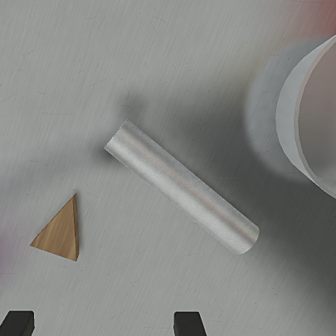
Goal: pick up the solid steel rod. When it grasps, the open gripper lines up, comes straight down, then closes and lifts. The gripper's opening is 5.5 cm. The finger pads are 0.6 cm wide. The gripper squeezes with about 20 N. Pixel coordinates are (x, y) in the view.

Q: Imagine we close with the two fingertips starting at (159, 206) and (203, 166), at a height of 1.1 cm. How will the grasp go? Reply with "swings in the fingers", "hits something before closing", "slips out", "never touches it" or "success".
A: success
